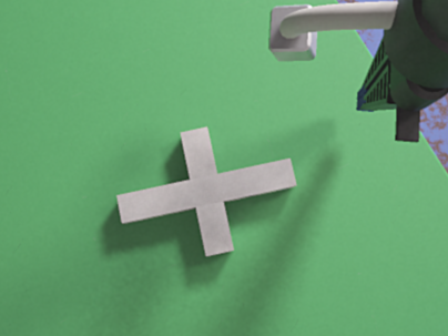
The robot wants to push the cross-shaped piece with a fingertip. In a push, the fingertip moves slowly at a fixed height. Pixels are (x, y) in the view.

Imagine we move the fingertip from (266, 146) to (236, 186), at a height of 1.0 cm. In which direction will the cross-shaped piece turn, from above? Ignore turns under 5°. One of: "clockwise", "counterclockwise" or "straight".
clockwise
